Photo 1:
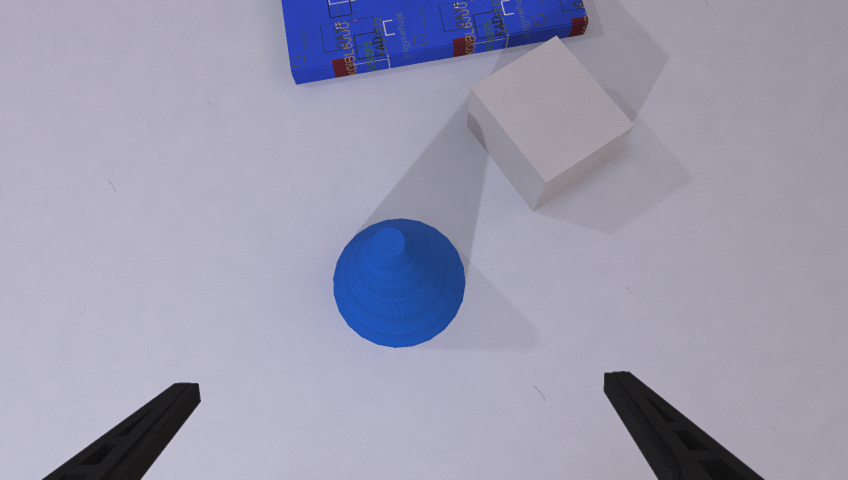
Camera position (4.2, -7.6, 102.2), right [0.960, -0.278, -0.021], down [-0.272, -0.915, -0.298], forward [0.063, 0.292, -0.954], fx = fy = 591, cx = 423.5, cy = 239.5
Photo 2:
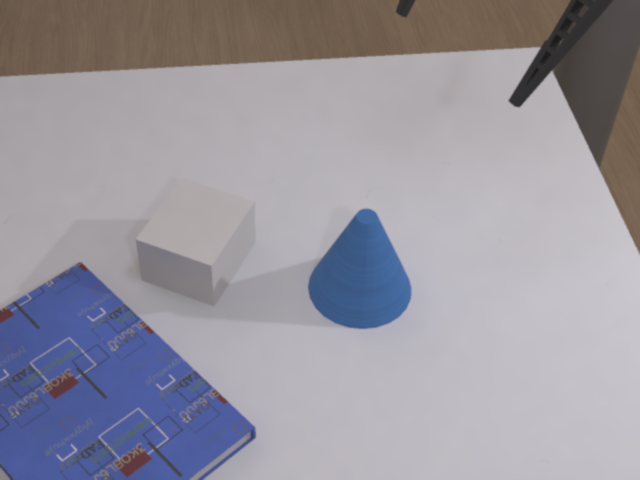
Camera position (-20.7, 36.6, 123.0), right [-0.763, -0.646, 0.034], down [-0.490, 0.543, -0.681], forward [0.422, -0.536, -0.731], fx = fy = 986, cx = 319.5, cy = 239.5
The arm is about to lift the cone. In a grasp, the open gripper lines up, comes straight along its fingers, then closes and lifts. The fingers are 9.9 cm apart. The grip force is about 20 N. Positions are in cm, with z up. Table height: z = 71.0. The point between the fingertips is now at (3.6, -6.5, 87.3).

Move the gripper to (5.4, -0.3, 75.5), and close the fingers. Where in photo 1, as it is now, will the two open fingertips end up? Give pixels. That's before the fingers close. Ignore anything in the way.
(312, 262) and (522, 256)

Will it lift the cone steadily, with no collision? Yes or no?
Yes

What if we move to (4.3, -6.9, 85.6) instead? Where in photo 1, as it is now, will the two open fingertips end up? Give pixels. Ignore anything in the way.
(252, 402) and (616, 392)

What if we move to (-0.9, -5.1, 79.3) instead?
(156, 399) and (417, 392)
